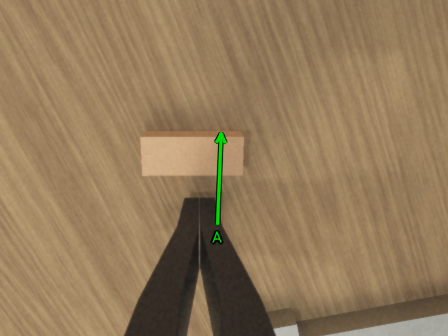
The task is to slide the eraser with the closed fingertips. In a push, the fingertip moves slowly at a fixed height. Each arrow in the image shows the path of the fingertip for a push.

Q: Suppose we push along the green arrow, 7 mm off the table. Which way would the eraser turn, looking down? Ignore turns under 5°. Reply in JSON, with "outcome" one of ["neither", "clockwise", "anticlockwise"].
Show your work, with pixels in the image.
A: The push goes from [217, 223] to [221, 133].
In the image, it goes mostly up.
The center of mass is at [192, 152].
The push's line passes right of the center of mass.
Pushing up, right of the center of mass, turns it counterclockwise.
Answer: {"outcome": "anticlockwise"}
